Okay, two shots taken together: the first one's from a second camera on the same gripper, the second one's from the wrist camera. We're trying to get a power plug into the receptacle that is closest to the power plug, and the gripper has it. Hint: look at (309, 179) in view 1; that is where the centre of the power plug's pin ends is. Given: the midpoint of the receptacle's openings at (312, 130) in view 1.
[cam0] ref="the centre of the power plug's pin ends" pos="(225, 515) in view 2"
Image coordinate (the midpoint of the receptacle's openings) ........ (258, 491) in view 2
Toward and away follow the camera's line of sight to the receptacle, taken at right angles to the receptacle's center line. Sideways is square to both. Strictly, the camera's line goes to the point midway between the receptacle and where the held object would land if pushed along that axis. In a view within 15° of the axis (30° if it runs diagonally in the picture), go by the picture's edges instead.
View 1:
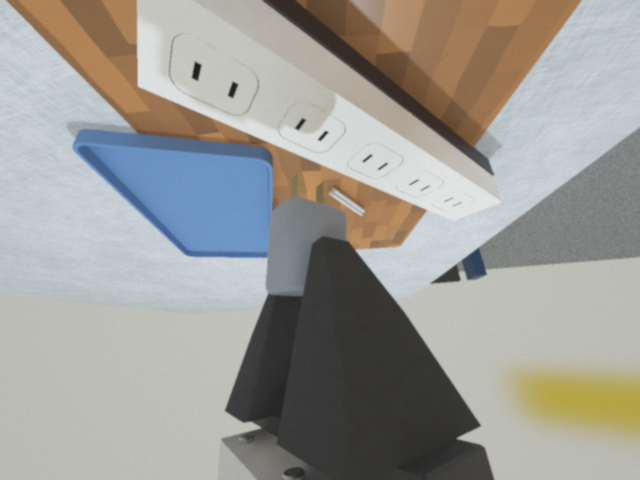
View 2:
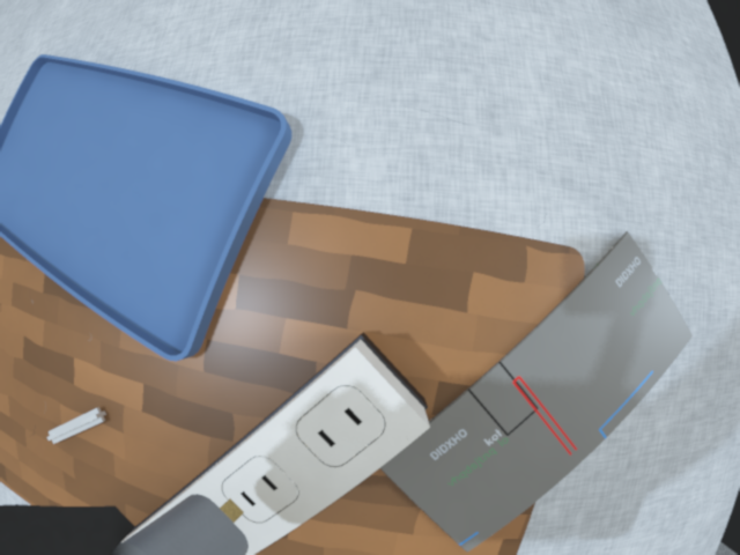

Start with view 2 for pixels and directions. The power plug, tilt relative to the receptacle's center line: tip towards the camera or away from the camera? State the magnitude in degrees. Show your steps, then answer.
Tip at (225, 515)
20 mm back along its center line: (195, 543)
If it were straight, that would be at (199, 547)
The difference has a component of 0.7 px towards the camera
At about 2.2 px/mm, that's 0.7 / 2.2 = 0.3 mm
Its back end leans asin(0.3 / 20) = 1° that way, so its tip points away from the camera
Answer: away, 1 degree
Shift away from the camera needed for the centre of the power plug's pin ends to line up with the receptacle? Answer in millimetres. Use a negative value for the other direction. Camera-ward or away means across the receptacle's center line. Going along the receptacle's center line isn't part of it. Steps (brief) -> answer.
View 2: tip at (225, 515), receptacle at (258, 491)
View 1: tip at (309, 179), receptacle at (312, 130)
Let g be the gap along the axis, d the offset away from view 2's camera, and s the offset to the right in view 2
s ≈ -4.4 mm
In view 2 it looks 13.5 mm out along the axis: 0.57 g + 0.82 d + 0.02 s = 13.5
In view 1 it looks -2.3 mm across the axis (right is positive): 0.93 d + 0.37 s = -2.3
Solving: g = 24.9 mm, d = -0.7 mm
Answer: 0.7
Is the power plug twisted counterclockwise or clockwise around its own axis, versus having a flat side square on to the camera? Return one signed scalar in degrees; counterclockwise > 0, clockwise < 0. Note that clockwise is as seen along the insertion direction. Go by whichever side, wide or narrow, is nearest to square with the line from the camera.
-3
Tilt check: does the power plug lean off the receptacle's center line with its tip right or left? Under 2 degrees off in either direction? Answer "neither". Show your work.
Tip at (225, 515)
20 mm back along its center line: (195, 543)
If it were straight, that would be at (199, 547)
The difference has a component of 6.0 px left
At about 3.59 px/mm, that's 6.0 / 3.59 = 1.7 mm
Its back end leans asin(1.7 / 20) = 5° that way, so its tip points right
Answer: right
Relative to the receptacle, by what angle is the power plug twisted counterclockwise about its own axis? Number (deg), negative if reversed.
3
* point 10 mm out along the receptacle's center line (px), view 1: (312, 147)
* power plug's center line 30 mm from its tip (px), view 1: (307, 244)
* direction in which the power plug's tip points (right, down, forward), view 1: [0.00, -0.96, 0.30]
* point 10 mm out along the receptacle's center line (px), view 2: (250, 503)
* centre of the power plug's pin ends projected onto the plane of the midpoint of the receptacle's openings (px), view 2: (249, 483)
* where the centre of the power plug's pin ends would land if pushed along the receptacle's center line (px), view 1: (307, 137)
